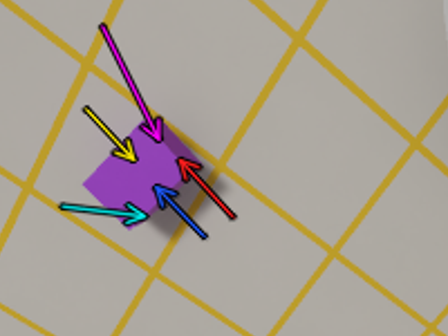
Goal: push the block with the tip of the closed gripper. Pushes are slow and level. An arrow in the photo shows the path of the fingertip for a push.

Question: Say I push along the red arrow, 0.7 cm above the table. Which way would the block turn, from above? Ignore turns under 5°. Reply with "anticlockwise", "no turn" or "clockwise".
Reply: anticlockwise
